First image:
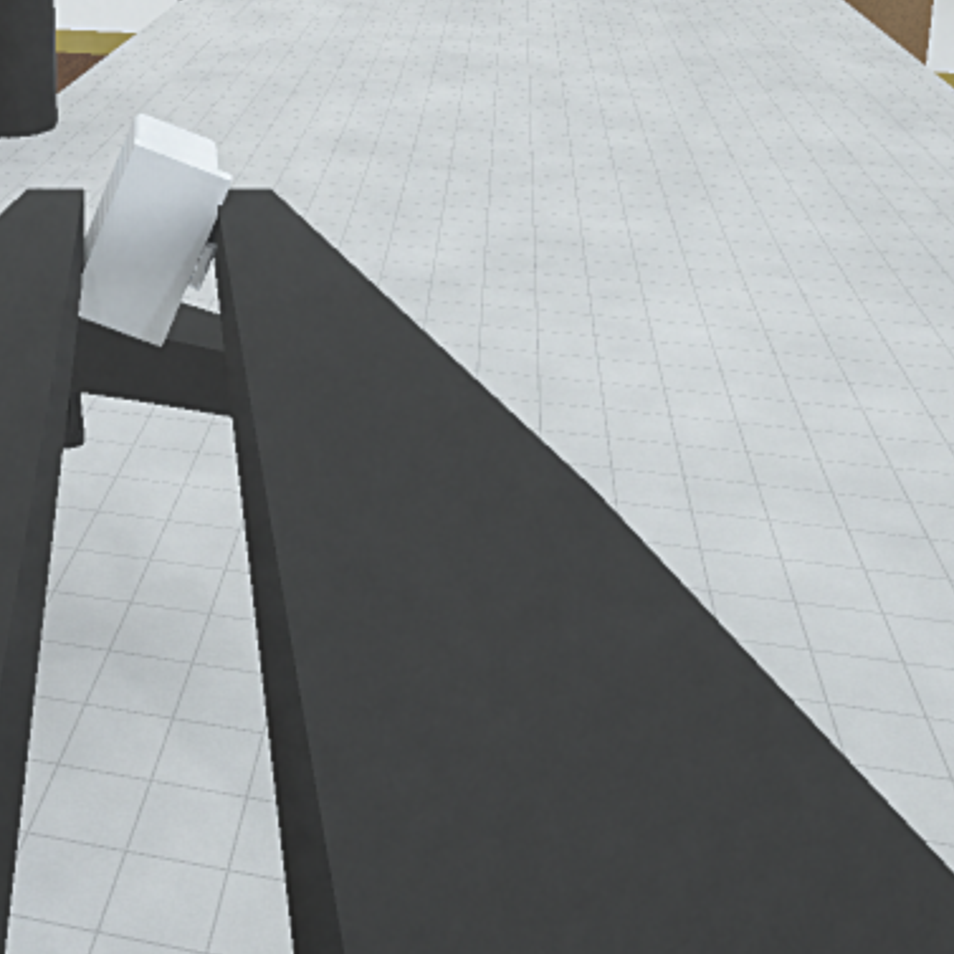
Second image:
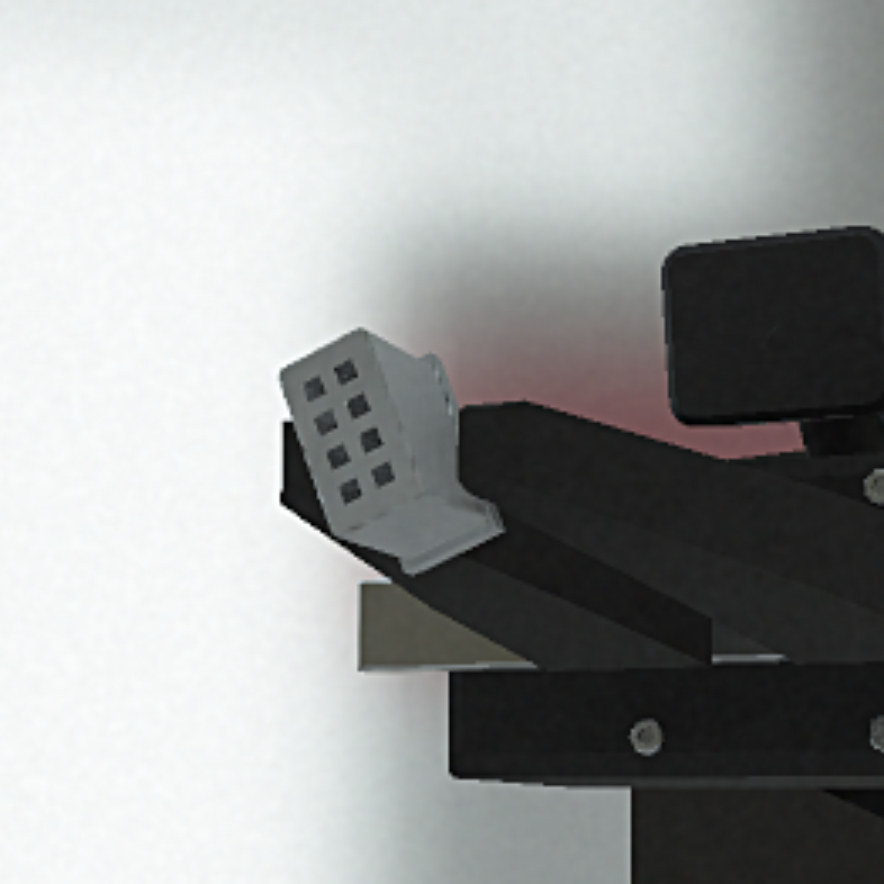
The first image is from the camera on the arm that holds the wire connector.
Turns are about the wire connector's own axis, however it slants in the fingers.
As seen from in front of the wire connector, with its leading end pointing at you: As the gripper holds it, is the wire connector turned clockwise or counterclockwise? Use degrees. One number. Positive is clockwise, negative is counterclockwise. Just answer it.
-22
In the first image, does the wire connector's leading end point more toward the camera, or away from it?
away
